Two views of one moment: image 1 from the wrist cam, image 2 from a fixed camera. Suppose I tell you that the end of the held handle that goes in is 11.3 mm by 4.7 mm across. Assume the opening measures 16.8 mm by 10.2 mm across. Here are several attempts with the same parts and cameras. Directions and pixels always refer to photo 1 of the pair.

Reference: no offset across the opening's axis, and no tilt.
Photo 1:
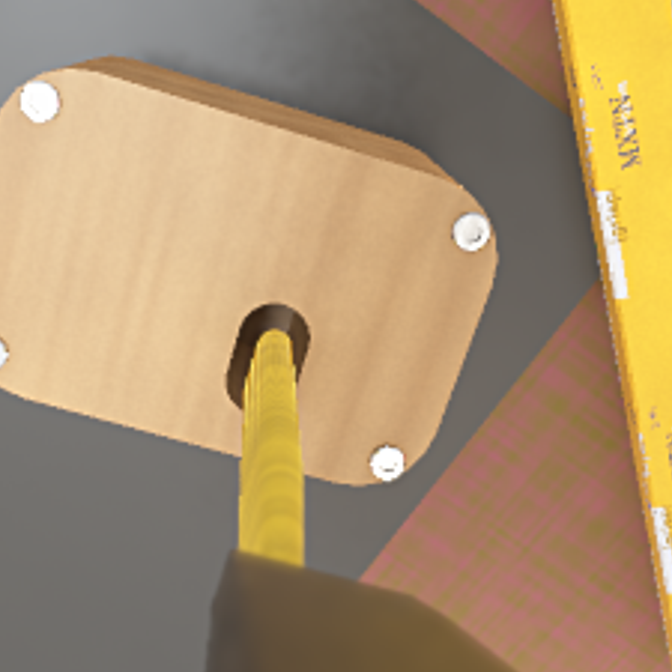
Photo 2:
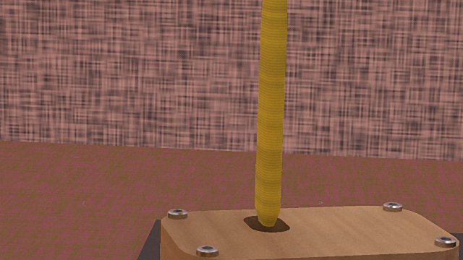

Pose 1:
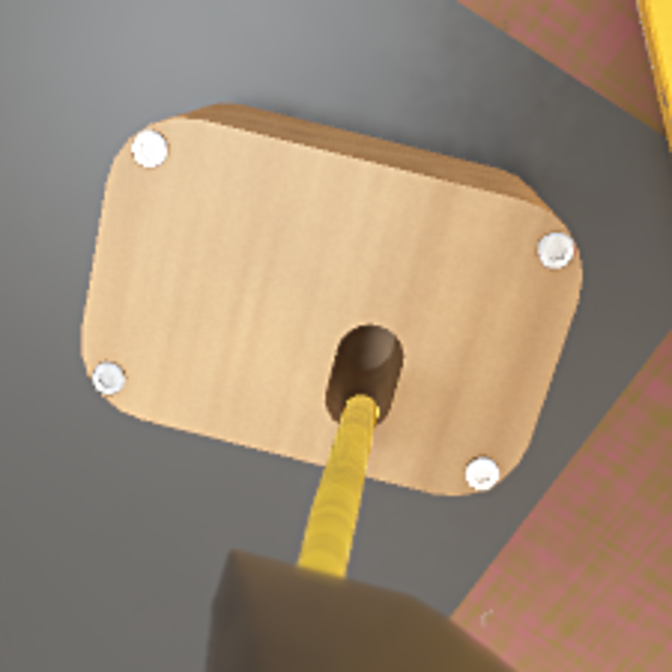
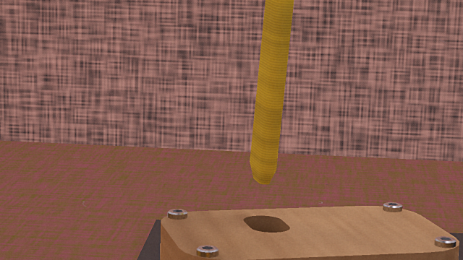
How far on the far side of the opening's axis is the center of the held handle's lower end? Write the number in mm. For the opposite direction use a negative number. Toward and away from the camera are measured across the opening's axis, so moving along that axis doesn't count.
4.3

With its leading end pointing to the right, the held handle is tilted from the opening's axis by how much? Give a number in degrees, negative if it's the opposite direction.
2

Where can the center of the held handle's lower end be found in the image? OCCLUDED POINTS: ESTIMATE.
(357, 427)

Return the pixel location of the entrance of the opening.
(363, 378)

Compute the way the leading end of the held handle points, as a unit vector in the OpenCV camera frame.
[0.15, -0.30, 0.94]

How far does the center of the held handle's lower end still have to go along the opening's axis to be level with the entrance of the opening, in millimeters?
10.3 mm

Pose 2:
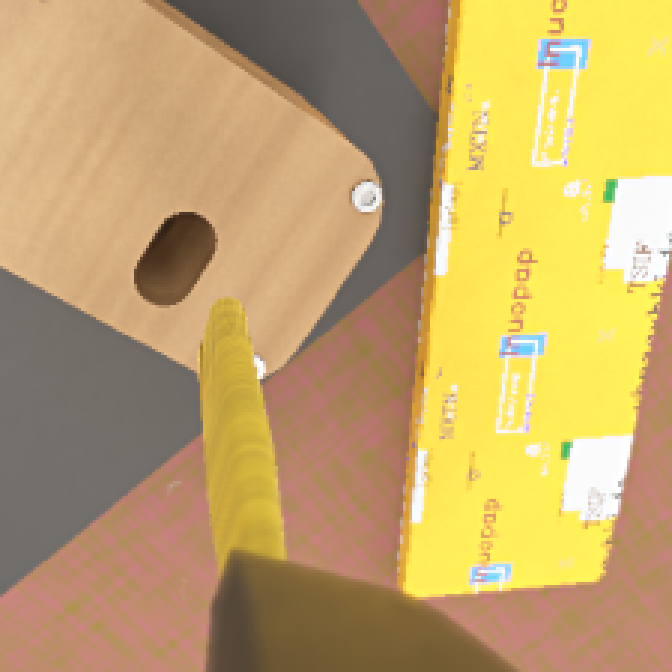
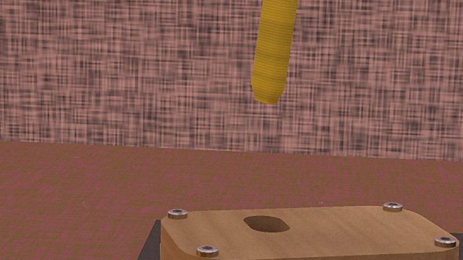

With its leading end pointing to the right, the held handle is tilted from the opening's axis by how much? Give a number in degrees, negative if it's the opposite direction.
4

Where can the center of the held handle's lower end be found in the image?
(219, 327)

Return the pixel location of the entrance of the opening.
(175, 259)

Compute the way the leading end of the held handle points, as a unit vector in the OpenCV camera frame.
[-0.07, -0.44, 0.89]

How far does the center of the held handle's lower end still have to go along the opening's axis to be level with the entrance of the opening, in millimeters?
31.9 mm

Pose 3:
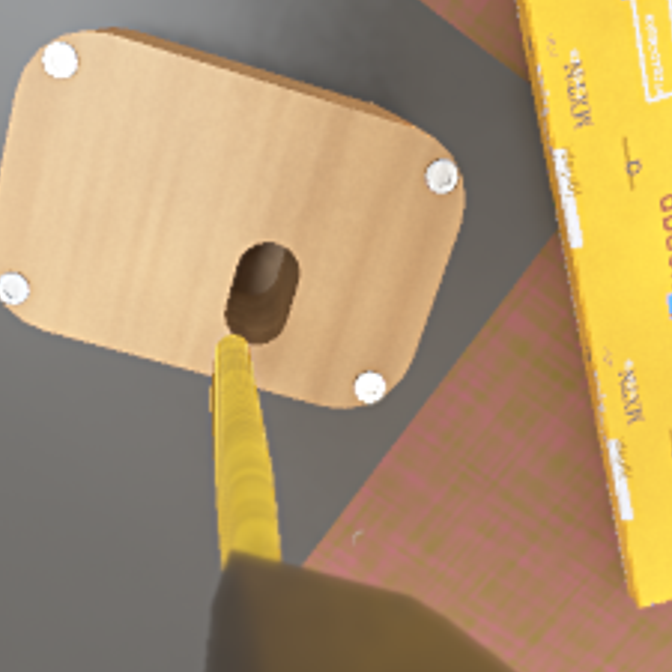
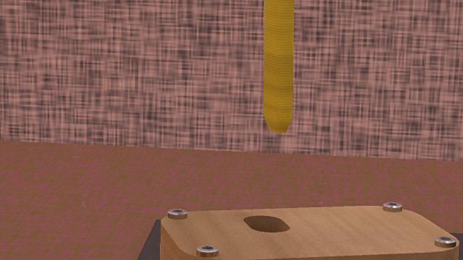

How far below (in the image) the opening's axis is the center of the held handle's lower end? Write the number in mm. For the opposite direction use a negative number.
4.9

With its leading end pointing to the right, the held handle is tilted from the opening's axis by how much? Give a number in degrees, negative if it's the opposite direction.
-2

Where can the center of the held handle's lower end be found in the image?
(228, 366)

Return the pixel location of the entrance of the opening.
(262, 294)

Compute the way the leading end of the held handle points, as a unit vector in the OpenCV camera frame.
[-0.06, -0.39, 0.92]

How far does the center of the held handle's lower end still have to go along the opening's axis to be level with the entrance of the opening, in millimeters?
23.0 mm

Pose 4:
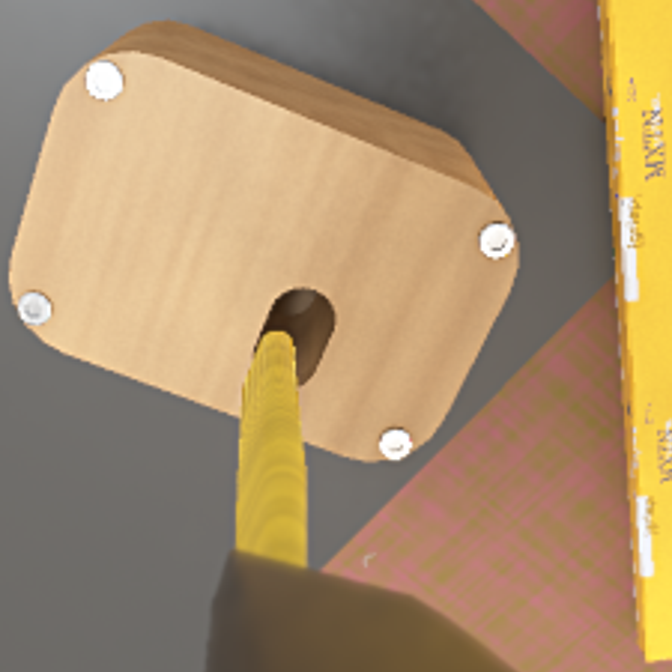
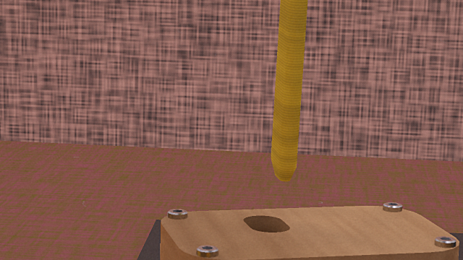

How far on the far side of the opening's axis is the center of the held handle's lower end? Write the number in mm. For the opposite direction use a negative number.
-1.1

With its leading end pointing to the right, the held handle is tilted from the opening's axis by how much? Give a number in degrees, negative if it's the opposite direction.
-2

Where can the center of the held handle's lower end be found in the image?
(267, 360)

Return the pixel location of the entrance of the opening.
(293, 339)

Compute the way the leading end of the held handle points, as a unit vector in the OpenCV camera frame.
[0.00, -0.40, 0.92]

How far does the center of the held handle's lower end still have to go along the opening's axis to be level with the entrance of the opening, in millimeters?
12.0 mm

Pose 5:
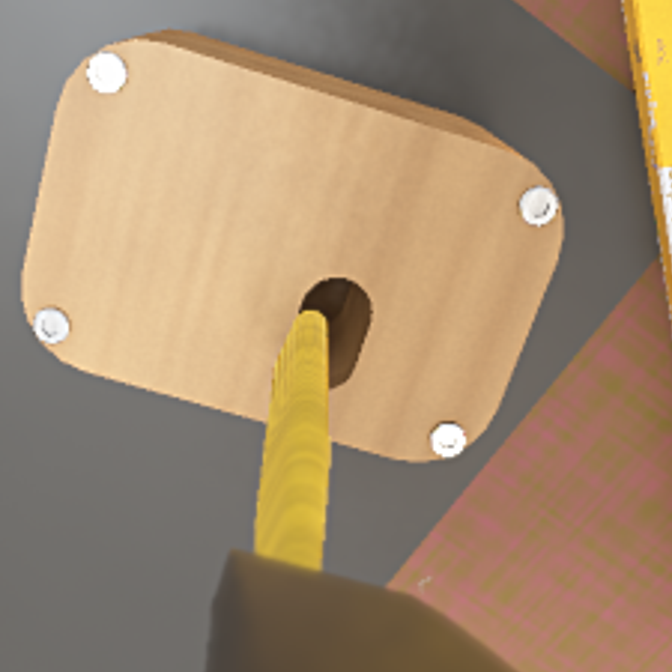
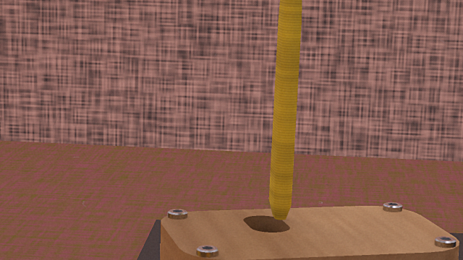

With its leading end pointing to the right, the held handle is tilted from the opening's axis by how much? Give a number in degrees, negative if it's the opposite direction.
2

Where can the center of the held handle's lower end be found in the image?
(301, 339)

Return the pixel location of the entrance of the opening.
(328, 335)

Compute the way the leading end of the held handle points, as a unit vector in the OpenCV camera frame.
[0.05, -0.42, 0.90]

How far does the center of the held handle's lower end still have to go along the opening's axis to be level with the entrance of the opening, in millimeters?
1.3 mm
